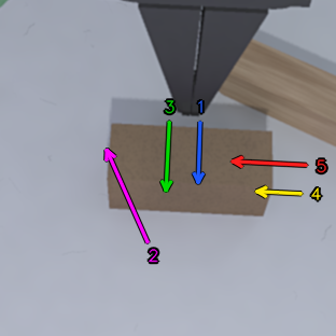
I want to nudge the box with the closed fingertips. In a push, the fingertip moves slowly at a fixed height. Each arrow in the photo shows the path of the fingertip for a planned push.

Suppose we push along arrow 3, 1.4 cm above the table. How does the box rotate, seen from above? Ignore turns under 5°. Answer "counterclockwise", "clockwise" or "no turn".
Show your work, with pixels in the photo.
The push goes from (169, 122) to (166, 190).
In the photo, it goes mostly down.
The center of mass is at (188, 170).
The push's line passes left of the center of mass.
Pushing down, left of the center of mass, turns it counterclockwise.
Answer: counterclockwise
